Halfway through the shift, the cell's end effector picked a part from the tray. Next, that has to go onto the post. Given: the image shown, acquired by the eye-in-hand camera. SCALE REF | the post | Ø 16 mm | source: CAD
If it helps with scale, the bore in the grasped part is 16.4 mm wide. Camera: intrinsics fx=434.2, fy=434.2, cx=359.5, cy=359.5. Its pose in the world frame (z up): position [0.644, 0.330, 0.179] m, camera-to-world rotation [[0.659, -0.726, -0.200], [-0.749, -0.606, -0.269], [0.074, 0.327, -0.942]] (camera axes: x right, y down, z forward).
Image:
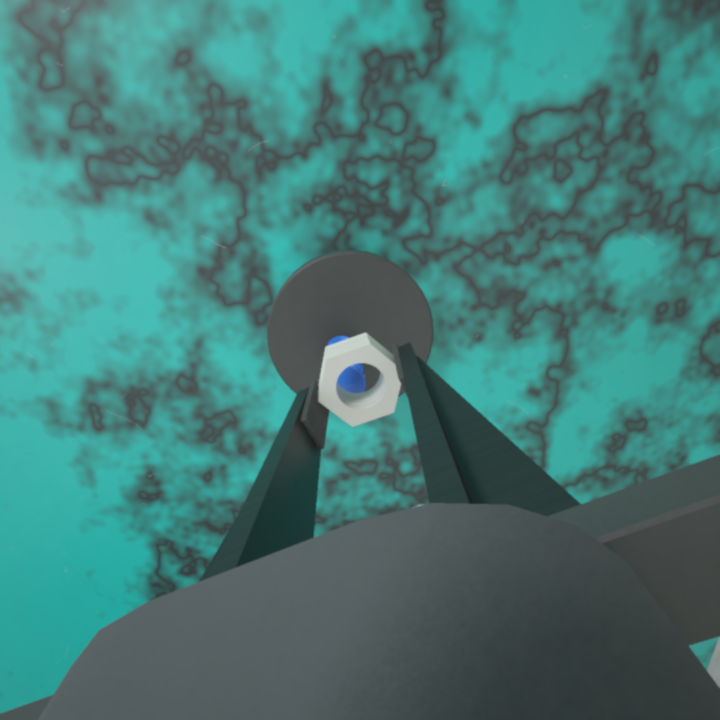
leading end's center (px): [357, 372]
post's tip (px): [345, 385]
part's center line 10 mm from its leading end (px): [360, 382]
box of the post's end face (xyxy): [326, 367, 364, 402]
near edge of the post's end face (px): [342, 367]
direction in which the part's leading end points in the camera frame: [-0.09, -0.32, 0.94]
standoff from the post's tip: 7.8 mm
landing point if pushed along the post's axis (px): [356, 364]
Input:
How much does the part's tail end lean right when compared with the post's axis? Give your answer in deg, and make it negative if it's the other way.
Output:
1
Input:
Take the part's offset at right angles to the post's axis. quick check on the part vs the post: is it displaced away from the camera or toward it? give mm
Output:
toward the camera, 7.6 mm
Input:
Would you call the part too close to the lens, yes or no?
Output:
Yes
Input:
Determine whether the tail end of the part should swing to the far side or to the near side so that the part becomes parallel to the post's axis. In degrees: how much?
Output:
0 degrees
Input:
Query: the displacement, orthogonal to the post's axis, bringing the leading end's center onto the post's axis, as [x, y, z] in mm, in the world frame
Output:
[-8.9, -2.3, 0.0]
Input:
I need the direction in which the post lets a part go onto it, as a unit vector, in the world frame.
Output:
[0.00, 0.00, -1.00]
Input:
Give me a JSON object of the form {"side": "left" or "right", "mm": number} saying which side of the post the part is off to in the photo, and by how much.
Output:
{"side": "right", "mm": 5.2}
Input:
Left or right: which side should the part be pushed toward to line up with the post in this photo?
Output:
left
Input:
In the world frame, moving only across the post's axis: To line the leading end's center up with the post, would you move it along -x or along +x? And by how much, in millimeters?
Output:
-x, 8.9 mm
